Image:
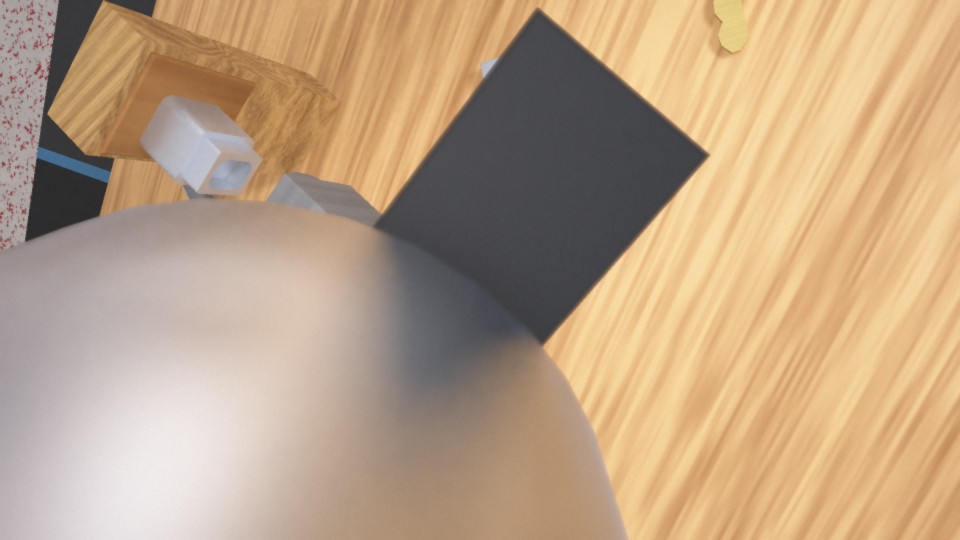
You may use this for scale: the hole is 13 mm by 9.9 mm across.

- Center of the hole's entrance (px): [230, 175]
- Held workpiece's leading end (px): [293, 184]
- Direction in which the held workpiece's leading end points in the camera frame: [-0.72, -0.66, 0.23]
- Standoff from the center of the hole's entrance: 24 mm
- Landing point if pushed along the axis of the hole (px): [231, 125]

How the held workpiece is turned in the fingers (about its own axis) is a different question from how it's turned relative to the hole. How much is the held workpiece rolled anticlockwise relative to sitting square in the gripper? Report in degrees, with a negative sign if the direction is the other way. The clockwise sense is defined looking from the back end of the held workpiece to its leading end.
0

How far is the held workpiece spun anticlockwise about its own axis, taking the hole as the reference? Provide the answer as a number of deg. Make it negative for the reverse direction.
-3

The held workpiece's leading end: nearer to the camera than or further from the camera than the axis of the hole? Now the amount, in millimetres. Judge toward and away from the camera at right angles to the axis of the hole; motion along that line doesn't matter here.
Nearer, 16 mm

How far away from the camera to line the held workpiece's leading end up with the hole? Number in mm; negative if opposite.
16

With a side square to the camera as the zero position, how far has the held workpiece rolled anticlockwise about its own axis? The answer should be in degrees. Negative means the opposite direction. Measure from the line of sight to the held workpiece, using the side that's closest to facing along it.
20
